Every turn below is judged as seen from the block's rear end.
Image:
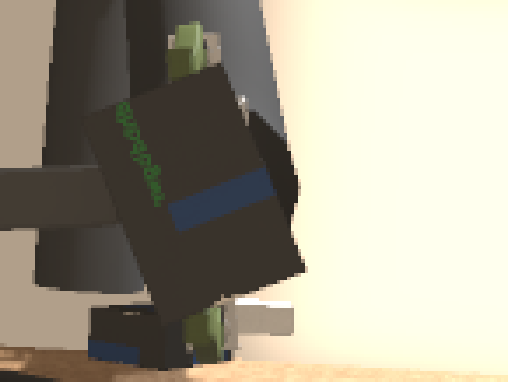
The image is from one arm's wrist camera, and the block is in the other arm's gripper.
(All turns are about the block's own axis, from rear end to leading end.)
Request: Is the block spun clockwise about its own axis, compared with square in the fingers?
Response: yes
